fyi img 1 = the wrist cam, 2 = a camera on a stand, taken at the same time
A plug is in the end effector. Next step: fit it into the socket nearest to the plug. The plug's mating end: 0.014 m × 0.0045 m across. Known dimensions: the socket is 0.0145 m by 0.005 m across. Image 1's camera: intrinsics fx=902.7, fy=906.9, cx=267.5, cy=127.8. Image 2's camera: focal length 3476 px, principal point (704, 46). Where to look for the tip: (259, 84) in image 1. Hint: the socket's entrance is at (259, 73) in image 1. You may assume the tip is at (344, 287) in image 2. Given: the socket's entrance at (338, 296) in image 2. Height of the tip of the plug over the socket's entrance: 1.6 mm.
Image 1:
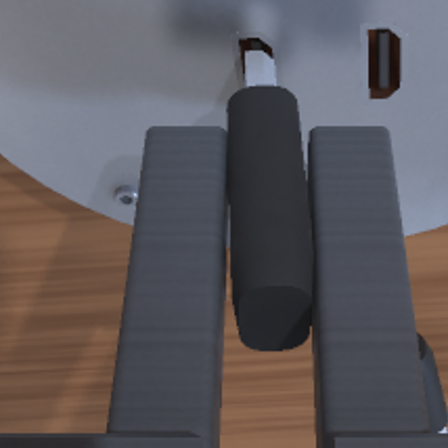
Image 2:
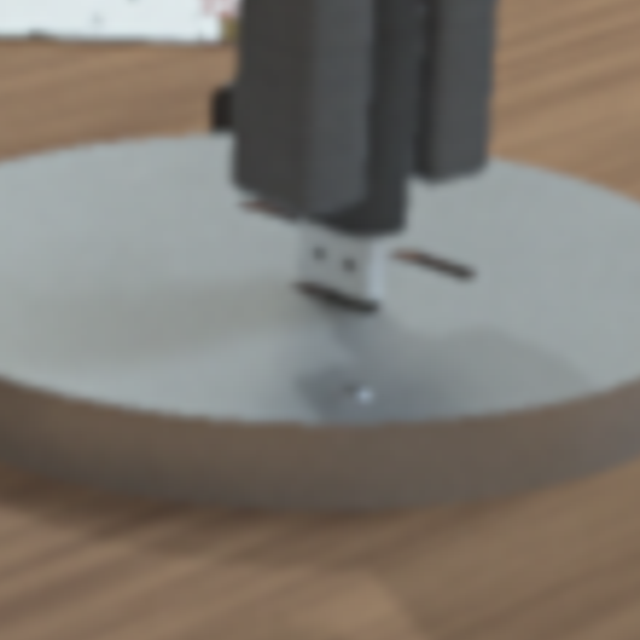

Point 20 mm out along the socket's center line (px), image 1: (258, 167)
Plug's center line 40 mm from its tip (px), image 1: (273, 296)
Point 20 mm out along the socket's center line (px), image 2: (345, 155)
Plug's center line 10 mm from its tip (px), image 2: (349, 215)
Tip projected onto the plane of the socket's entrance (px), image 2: (344, 298)
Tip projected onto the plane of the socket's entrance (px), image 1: (259, 77)

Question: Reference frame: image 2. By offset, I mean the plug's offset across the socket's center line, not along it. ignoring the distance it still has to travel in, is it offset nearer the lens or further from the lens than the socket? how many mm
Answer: nearer the lens, 0.6 mm

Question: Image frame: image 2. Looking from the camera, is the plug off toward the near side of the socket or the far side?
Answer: Near side

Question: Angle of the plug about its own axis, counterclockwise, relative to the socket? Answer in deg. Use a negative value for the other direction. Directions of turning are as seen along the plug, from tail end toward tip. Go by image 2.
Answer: -5

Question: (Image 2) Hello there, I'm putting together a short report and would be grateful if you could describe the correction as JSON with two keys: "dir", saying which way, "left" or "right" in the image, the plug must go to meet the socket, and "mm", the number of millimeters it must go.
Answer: {"dir": "left", "mm": 0.7}

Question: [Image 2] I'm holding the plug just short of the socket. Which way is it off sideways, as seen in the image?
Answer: Right.
